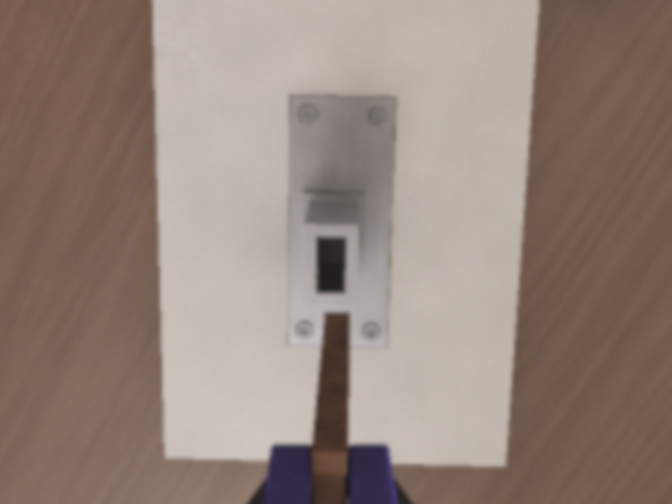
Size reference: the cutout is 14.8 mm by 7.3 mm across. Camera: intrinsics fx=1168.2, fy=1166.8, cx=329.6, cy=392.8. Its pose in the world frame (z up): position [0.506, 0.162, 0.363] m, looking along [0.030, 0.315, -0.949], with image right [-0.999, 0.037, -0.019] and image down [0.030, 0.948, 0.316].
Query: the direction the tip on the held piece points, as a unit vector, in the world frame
[-0.01, -0.03, -1.00]
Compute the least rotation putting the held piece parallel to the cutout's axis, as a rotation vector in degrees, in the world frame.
[2, 0, 0]
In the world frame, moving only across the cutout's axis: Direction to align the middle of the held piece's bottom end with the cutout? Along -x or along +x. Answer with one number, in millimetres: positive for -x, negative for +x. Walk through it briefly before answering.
Move right ≈ -2.6 mm, along [-1.00, 0.04, 0.00]
Move toward the bottom of the picture ≈ -3.1 mm, along [0.04, 1.00, 0.00]
x: -2.6 × -1.0 + -3.1 × 0.04 = 2.5 mm
Answer: -2.5
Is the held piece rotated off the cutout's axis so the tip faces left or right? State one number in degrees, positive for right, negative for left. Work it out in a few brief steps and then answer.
Tip at (337, 339)
50 mm back along its center line: (332, 426)
If it were straight, that would be at (334, 417)
The difference has a component of 1.5 px left
At about 5.68 px/mm, that's 1.5 / 5.68 = 0.3 mm
Its rear end leans asin(0.3 / 50) = 0° that way
Answer: 0
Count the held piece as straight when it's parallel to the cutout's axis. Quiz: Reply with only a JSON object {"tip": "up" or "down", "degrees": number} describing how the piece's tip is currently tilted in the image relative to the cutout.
{"tip": "up", "degrees": 2}
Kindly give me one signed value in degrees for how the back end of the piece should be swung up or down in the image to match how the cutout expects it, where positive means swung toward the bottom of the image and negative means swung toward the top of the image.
-2°
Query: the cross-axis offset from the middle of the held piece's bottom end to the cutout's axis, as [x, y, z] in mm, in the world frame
[2.5, -3.2, 0.0]
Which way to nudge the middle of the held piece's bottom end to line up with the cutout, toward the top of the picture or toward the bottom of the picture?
up
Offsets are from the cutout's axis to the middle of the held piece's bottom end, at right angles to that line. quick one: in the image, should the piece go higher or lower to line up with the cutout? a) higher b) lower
a
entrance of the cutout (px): (330, 265)
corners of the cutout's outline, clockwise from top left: (317, 237), (345, 238), (343, 292), (316, 292)
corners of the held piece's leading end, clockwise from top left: (327, 312), (348, 313), (348, 366), (327, 365)
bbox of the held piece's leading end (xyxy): [327, 312, 348, 366]
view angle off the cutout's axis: 12 degrees
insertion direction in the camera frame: [0.02, -0.32, 0.95]
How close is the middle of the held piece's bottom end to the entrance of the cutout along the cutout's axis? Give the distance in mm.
Can't tell exactly when looking along the axis: roughly 47 to 79 mm. A side view would help.
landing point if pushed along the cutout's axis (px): (340, 277)
